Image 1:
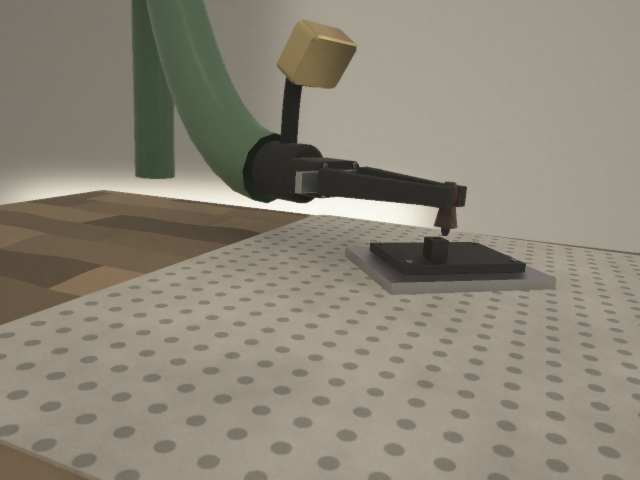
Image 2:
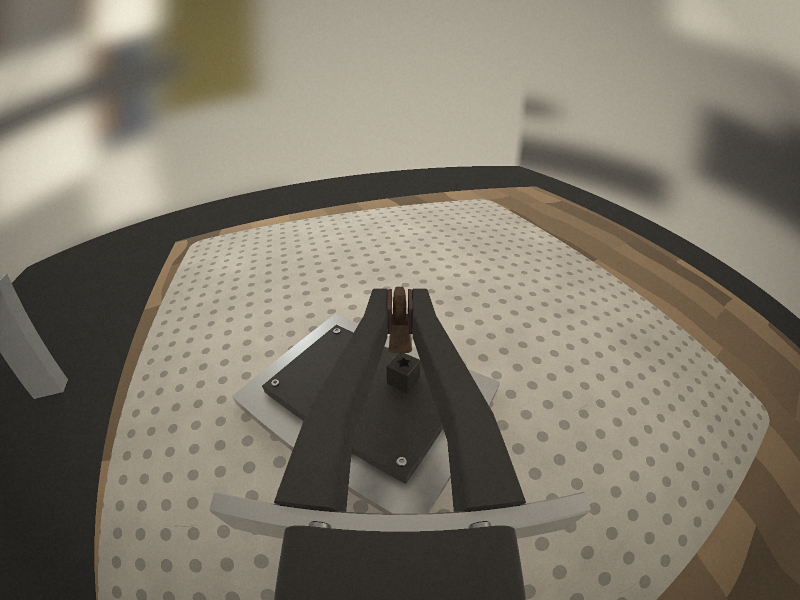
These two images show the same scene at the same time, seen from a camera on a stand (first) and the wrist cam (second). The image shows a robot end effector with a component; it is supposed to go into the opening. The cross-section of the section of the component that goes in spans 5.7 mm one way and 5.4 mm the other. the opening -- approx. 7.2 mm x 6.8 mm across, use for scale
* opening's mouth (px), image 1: [436, 238]
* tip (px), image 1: [444, 235]
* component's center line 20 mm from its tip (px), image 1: [447, 205]
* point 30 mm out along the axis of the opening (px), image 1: [441, 192]
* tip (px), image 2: [400, 352]
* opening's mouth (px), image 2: [403, 362]
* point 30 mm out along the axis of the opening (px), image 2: [404, 311]
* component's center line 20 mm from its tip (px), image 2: [399, 319]
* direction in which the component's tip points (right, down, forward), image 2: [0.01, 0.82, 0.58]
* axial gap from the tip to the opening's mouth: 3 mm
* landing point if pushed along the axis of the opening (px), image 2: [400, 355]
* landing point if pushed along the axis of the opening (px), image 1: [444, 239]
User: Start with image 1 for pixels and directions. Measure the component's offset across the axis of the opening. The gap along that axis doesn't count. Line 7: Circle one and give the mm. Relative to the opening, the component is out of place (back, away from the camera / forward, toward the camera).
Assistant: Forward, toward the camera, 1 mm
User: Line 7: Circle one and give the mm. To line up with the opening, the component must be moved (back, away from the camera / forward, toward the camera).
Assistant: Back, away from the camera, 1 mm
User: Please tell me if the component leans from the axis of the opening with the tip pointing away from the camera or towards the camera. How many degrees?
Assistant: 1° towards
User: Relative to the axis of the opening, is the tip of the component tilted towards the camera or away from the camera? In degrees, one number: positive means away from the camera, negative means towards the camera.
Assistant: -1
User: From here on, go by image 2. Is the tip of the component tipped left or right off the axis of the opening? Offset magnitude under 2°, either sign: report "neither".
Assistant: neither
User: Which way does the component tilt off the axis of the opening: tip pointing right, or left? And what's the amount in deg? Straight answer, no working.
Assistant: 1° right
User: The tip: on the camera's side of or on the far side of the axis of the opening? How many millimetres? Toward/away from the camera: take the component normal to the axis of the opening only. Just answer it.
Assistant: 5 mm to the far side
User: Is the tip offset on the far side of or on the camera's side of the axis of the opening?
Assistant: far side
